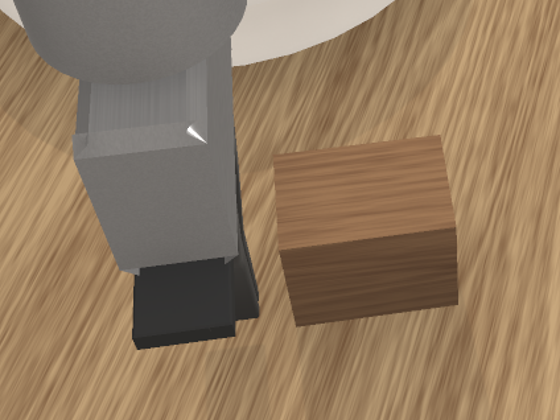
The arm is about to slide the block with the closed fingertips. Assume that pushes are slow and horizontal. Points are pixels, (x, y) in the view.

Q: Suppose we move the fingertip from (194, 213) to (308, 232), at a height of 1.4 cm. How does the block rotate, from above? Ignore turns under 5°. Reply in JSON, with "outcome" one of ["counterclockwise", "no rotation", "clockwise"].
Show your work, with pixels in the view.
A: In the view, it goes mostly right.
The center of mass is at (367, 231). Projected to the push's height, it's at (369, 242).
The push's line passes through the center of mass.
Pushing right, through the center of mass, slides it with almost no turn.
Answer: {"outcome": "no rotation"}
